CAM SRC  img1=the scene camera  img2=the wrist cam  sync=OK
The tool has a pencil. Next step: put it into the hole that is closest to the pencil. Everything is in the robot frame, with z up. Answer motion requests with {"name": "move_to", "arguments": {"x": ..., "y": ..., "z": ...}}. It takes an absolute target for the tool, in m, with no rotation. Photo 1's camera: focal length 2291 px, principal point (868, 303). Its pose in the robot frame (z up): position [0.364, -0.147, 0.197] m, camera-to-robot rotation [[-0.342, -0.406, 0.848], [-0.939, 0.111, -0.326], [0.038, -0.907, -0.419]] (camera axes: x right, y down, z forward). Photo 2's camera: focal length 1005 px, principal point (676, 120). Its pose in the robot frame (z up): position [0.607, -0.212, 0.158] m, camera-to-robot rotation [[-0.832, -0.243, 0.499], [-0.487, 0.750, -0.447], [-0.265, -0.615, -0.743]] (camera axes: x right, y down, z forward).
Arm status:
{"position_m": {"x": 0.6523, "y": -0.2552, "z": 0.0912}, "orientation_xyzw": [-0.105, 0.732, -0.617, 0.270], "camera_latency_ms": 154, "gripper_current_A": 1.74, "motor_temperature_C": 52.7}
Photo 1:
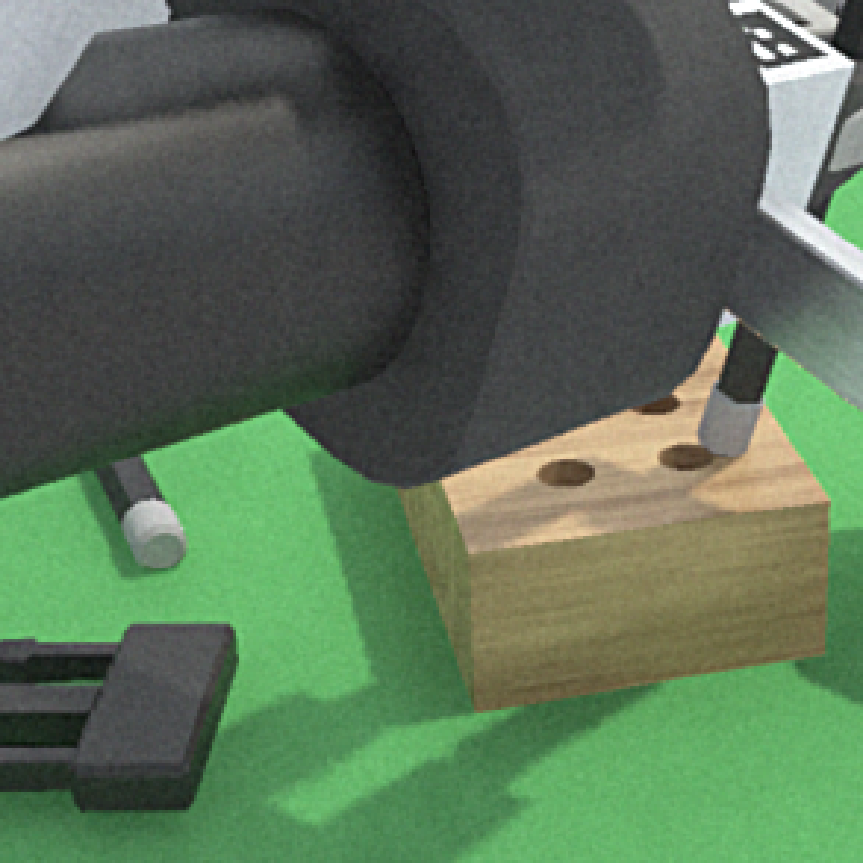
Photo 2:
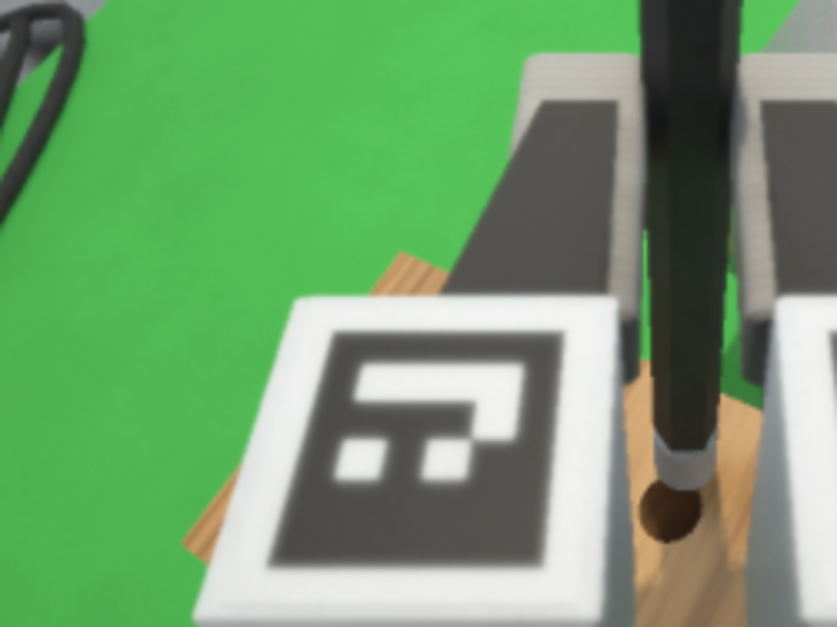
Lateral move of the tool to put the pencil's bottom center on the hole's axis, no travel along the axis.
{"name": "move_to", "arguments": {"x": 0.6516, "y": -0.2494, "z": 0.0912}}
